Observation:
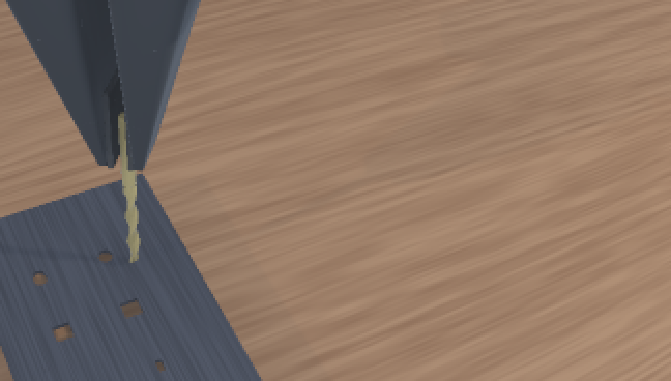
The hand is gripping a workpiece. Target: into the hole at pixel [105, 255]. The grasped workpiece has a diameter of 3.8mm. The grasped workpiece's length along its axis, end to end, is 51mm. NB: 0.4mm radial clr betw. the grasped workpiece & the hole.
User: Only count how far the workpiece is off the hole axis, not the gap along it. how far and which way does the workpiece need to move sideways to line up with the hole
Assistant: 8.4 mm left
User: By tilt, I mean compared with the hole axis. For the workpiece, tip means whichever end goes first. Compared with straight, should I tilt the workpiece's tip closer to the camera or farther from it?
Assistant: Farther from the camera.
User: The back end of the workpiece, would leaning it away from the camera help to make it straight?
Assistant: No
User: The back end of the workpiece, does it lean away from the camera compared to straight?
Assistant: Yes
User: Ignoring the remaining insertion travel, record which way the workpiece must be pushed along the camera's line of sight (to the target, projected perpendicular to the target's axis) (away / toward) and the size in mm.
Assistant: Away, 3.1 mm
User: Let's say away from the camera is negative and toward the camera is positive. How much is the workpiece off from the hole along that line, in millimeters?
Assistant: +3.1 mm
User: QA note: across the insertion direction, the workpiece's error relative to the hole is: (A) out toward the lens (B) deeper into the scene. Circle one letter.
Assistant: A
